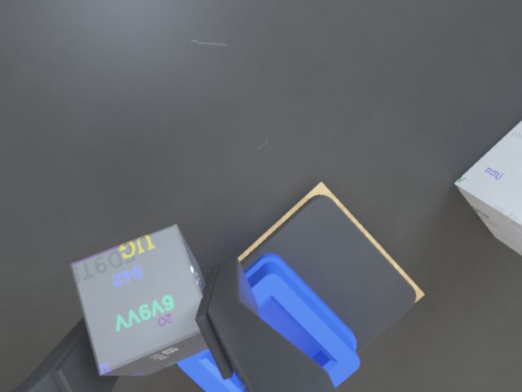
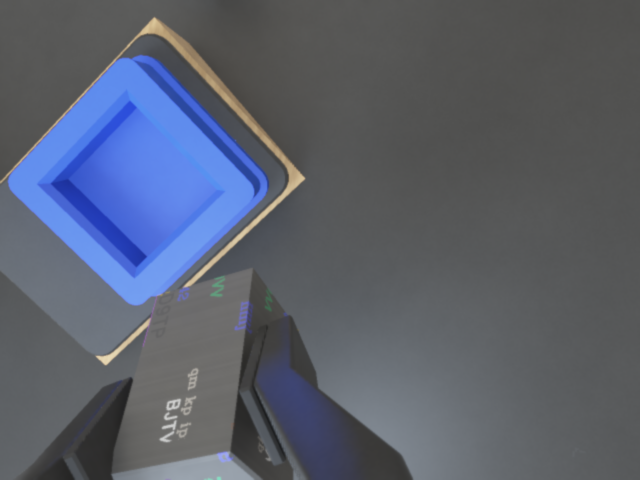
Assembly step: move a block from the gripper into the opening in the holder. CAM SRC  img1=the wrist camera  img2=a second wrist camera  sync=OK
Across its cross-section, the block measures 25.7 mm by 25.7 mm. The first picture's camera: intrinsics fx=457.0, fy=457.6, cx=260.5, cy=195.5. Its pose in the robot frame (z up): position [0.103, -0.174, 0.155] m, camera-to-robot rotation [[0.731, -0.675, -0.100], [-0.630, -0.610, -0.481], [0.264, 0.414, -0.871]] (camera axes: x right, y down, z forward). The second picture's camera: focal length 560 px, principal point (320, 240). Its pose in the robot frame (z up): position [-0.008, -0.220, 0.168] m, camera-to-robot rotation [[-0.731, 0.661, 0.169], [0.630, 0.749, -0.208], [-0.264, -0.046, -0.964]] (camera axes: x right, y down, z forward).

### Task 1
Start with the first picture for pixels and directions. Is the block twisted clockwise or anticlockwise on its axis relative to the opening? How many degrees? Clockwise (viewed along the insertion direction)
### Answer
Clockwise, 21°

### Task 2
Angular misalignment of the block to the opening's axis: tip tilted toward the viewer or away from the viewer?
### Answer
Away

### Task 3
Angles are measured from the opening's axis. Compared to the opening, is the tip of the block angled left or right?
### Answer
Right.

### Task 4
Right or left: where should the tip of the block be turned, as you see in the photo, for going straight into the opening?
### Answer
left

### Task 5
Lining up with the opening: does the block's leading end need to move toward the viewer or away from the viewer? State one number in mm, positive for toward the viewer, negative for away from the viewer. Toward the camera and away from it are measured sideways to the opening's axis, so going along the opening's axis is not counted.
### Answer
-24

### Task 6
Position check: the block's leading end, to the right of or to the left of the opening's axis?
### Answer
Left

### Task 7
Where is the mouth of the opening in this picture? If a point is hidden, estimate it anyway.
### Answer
(268, 361)

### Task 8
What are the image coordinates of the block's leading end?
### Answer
(173, 318)

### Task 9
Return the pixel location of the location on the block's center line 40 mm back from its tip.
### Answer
(143, 297)

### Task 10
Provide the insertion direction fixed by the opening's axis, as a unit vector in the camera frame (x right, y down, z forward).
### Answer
[-0.03, -0.17, 0.98]

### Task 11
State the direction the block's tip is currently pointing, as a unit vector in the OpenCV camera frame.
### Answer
[-0.01, 0.37, 0.93]

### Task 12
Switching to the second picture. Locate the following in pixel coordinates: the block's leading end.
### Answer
(230, 311)

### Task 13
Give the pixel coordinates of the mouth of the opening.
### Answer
(130, 187)

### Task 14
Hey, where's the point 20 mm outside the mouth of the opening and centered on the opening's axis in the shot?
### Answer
(101, 198)

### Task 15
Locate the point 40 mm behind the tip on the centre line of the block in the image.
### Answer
(206, 472)

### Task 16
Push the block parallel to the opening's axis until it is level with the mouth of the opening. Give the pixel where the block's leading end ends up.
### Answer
(244, 285)

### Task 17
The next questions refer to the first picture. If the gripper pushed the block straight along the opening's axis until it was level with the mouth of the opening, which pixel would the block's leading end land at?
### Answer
(183, 291)

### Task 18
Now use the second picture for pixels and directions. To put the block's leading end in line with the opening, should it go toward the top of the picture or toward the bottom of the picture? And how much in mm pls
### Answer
Up, 28 mm
